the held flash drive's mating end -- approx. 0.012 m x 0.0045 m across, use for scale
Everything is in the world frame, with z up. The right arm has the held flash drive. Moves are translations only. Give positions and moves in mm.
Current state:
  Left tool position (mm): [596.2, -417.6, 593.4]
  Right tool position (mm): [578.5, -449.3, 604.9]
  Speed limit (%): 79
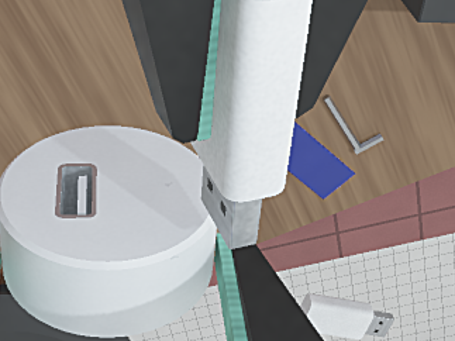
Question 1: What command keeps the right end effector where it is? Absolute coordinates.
[578.5, -449.3, 604.9]
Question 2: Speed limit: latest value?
79%
